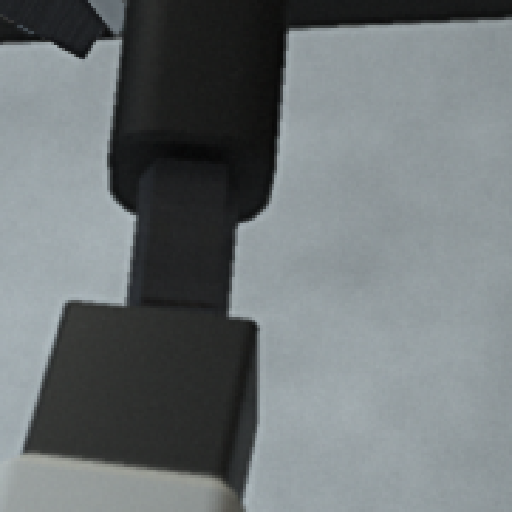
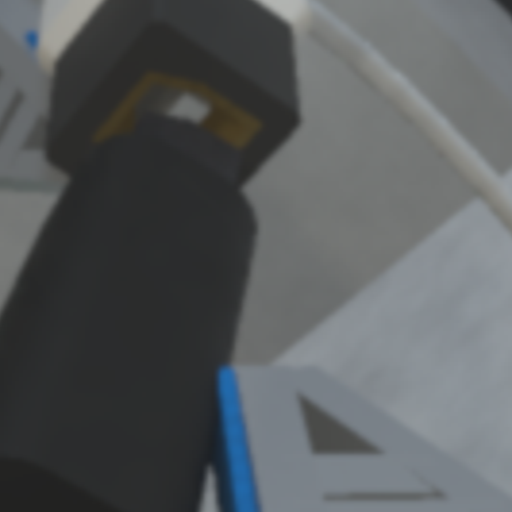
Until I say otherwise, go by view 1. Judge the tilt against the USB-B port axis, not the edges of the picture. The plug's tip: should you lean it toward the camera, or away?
toward
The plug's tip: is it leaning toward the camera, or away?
away
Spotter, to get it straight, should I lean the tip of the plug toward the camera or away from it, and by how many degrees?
Toward the camera, 11°
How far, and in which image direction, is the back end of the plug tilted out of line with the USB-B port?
7° to the left
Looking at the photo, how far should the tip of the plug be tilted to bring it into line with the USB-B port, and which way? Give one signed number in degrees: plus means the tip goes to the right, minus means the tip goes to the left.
-7°
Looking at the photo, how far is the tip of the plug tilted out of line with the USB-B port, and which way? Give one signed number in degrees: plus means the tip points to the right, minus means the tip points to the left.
7°
